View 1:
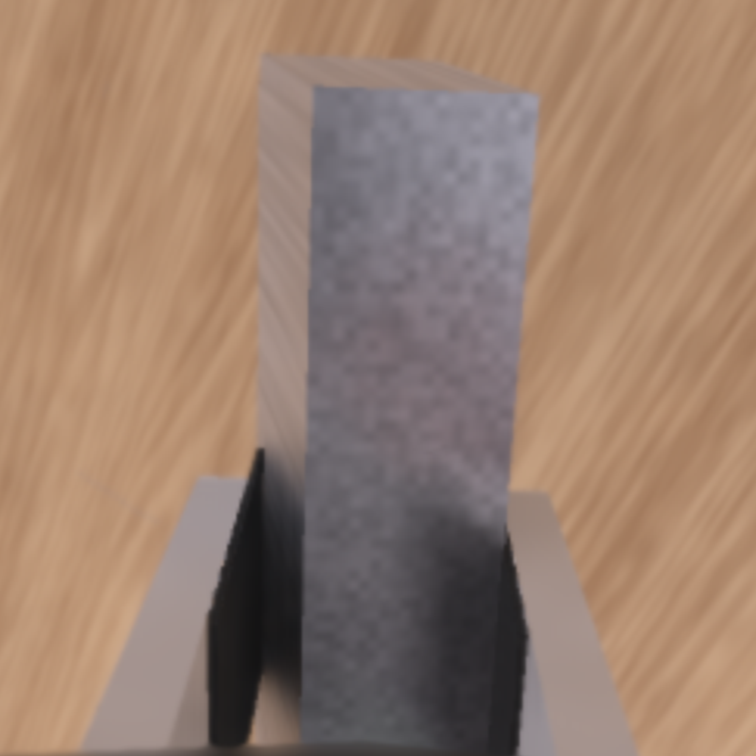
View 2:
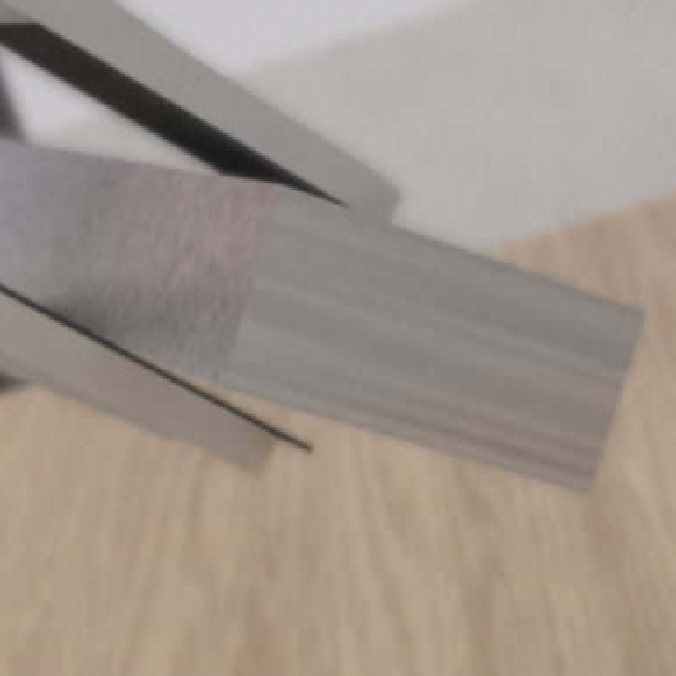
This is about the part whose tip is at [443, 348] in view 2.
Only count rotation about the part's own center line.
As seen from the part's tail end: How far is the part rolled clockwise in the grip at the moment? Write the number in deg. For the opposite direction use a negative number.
11
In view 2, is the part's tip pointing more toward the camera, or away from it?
toward
